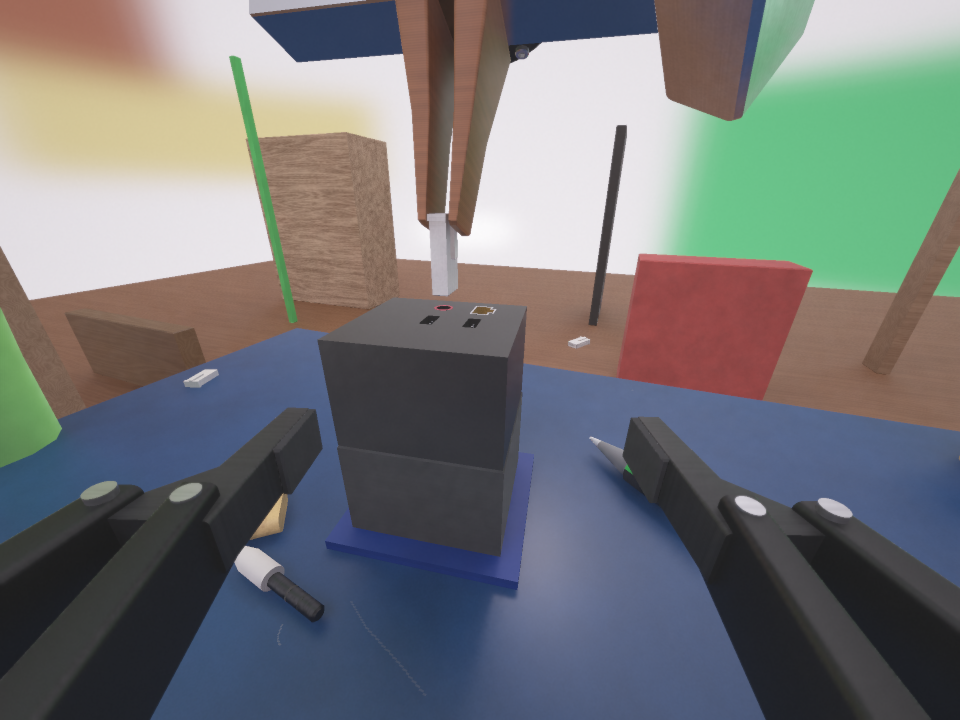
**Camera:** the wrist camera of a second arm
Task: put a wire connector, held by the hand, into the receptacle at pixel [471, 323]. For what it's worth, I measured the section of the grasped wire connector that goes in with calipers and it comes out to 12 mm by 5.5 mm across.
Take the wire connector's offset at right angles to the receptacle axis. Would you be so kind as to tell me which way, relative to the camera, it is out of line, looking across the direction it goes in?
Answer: Toward the camera

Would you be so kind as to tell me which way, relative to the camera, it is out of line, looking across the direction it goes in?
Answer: Toward the camera

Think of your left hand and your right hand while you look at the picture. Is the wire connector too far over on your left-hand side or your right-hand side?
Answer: It's too far over on the left-hand side.

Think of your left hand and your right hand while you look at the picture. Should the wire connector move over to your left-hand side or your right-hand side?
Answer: It should move over to the right-hand side.
